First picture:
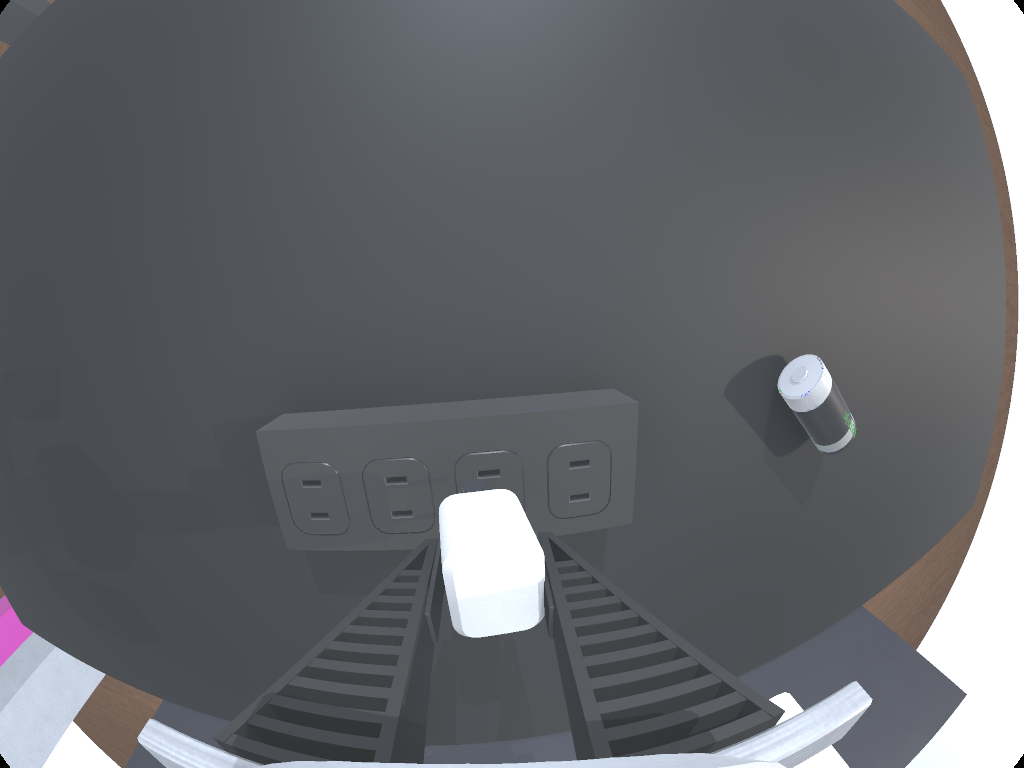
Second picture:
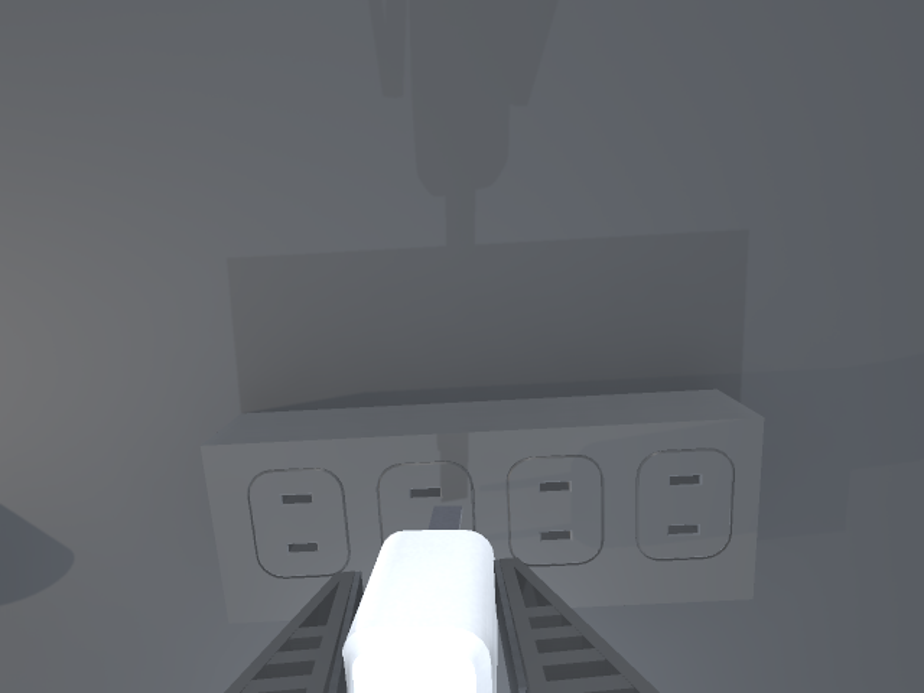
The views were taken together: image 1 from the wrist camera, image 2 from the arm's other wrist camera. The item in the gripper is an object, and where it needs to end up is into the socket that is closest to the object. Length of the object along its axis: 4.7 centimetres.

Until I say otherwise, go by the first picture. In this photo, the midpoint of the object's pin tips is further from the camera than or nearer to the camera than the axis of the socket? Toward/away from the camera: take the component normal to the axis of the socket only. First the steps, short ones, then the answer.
The first picture: tip at [473, 500], socket at [490, 491]
The second picture: tip at [450, 534], socket at [427, 518]
Let g be the gap along the axis, d the offset away from the first picture's camera, and s the offset to the right in the first picture
s ≈ -5.6 mm
In the first picture it looks 2.1 mm out along the axis: 0.45 g + 0.89 d + 0.04 s = 2.1
In the second picture it looks 2.8 mm out along the axis: 0.49 g - 0.85 d + 0.17 s = 2.8
Solving: g = 6.5 mm, d = -0.7 mm
Final answer: nearer
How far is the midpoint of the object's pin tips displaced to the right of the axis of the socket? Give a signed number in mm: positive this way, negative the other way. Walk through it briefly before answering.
Tip at [473, 500], socket at [490, 491]
Gap along the axis ≈ 6.5 mm
Pushed straight in, it lands at [473, 491]
Its miss has a component of 17.0 px to the left
Scale that way ≈ 3.04 px/mm
Offset = 17.0 / 3.04 = 5.6 mm
Final answer: -5.6
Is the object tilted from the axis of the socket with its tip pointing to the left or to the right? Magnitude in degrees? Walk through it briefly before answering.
Tip at [473, 500]
30 mm back along its center line: [487, 554]
If it were straight, that would be at [478, 556]
The difference has a component of 9.0 px to the right
At about 4.08 px/mm, that's 9.0 / 4.08 = 2.2 mm
Its tail end leans asin(2.2 / 30) = 4° that way, so its tip points to the left
Final answer: 4° left
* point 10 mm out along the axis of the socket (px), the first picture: [492, 505]
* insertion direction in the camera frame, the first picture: [-0.12, -0.19, 0.97]
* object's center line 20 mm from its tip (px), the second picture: [439, 592]
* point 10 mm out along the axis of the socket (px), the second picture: [424, 541]
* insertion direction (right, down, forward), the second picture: [0.00, -0.20, 0.98]
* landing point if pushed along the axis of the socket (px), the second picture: [450, 519]
